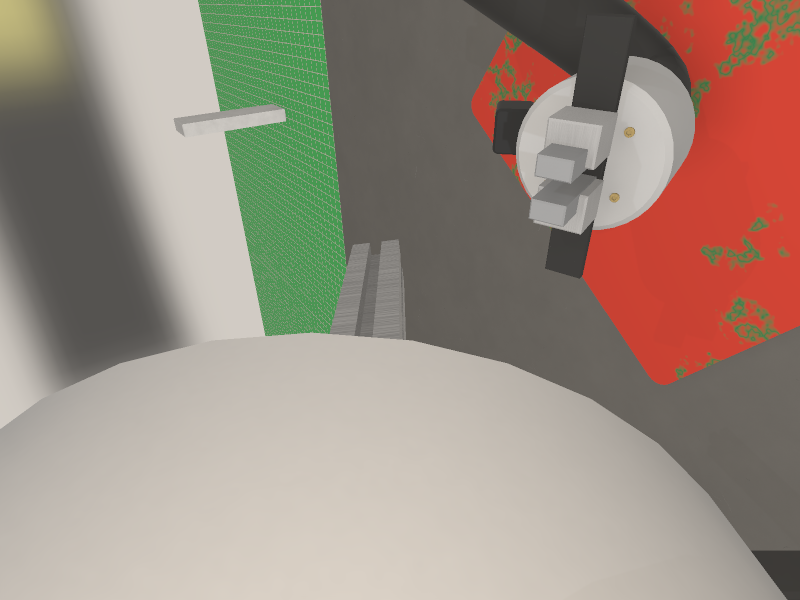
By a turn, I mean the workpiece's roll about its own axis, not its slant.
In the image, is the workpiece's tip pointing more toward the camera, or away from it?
Away
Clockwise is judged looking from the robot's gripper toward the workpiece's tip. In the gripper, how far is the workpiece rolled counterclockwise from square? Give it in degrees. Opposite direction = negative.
7.2
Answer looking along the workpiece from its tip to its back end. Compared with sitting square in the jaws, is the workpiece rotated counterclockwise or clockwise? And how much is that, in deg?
7.2° clockwise
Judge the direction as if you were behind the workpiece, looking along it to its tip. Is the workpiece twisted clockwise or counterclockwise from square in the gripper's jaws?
Counterclockwise
